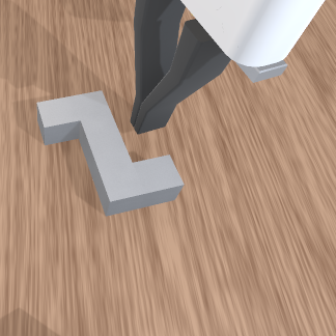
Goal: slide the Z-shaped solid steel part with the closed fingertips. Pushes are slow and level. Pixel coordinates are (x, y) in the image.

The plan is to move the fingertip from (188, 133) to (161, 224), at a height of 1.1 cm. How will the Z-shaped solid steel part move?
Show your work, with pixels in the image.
In the image, it goes mostly down.
The center of mass is at (103, 149).
The push's line passes right of the center of mass.
Pushing down, right of the center of mass, turns it clockwise.
Answer: It slides, and turns clockwise by about 25° (seen from above).
